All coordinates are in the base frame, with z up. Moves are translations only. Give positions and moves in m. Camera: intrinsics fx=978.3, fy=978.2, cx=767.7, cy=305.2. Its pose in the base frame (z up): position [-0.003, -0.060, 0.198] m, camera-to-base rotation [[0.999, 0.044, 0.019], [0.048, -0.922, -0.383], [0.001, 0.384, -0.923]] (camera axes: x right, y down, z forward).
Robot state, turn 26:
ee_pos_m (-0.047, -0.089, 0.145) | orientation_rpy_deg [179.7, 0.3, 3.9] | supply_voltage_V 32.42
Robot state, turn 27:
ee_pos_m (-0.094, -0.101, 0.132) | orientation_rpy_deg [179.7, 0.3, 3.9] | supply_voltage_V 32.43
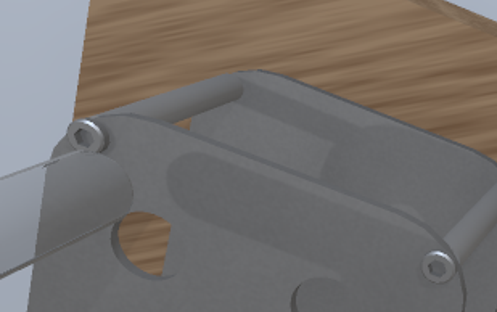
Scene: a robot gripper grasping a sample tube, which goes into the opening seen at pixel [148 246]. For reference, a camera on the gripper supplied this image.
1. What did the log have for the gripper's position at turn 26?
(-0.047, -0.089, 0.145)

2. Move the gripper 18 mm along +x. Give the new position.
(-0.076, -0.101, 0.132)

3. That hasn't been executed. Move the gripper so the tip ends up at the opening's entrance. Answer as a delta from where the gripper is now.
(-0.002, -0.013, -0.012)

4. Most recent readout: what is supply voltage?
32.43 V
